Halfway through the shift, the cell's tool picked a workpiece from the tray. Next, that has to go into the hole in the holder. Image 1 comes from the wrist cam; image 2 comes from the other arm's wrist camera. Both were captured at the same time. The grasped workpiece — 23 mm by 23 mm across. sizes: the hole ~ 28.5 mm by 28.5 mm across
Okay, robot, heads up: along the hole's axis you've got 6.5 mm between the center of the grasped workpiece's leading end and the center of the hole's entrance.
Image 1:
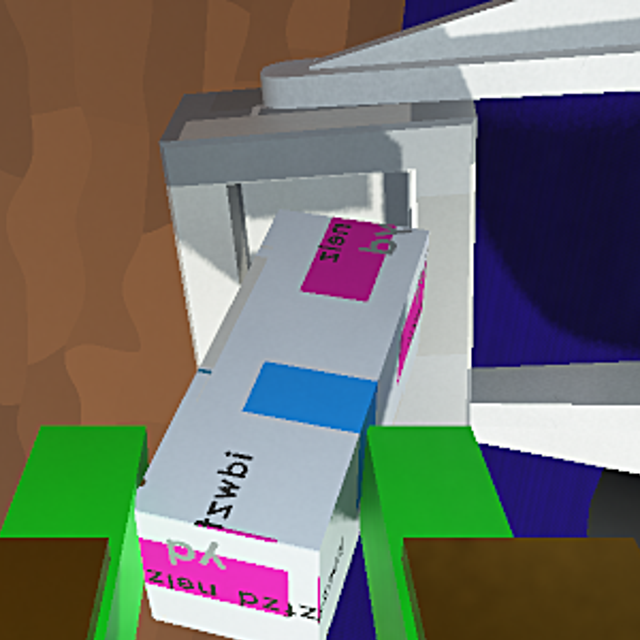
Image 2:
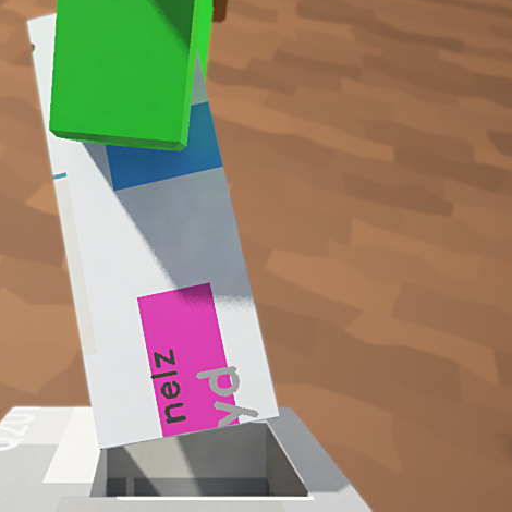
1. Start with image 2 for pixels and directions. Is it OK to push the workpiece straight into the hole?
Not yet. Tilt the workpiece's tail end 12 deg right and 13 deg towards the camera, pivoting on its tip. Roll it 6 deg counterclockwise, as seen from its tail end. Move the workpiece 4.7 mm away from the camera. Then slide it straight in.
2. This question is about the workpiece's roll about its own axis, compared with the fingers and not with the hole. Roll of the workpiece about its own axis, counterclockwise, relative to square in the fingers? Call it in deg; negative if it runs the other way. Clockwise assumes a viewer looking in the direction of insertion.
3
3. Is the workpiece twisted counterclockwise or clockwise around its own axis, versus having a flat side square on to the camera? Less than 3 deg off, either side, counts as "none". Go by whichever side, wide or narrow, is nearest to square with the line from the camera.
Clockwise
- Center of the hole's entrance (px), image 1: [323, 263]
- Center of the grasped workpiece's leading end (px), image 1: [351, 281]
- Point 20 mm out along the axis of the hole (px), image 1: [316, 322]
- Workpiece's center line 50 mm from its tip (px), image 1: [255, 520]
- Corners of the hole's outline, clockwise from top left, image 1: [226, 184], [410, 171], [413, 337], [247, 345]
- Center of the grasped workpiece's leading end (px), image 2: [193, 422]
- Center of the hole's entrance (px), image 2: [192, 454]
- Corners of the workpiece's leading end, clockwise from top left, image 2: [99, 450], [129, 426], [266, 401], [279, 417]
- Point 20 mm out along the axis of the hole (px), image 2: [192, 324]
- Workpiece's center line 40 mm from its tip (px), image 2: [142, 163]
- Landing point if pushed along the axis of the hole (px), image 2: [192, 466]
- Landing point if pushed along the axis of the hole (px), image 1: [352, 263]
